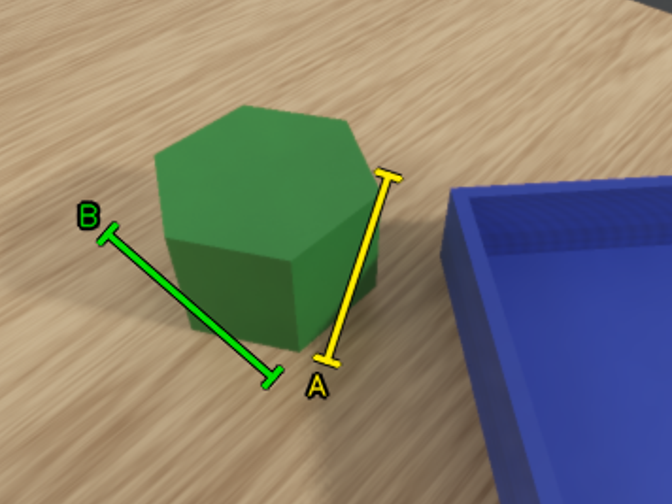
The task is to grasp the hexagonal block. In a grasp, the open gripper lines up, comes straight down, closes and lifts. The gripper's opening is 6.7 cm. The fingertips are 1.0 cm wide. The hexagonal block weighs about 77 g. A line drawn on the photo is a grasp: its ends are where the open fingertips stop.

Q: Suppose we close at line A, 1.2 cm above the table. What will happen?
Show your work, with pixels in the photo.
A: Open fingertips: [326, 360] and [388, 175]
Way in: clear.
The fingers overlap it by 2.4 cm from their tips.
They only catch its edge, so the first finger pushes it aside.
Answer: A finger catches its edge, and pushes it aside.
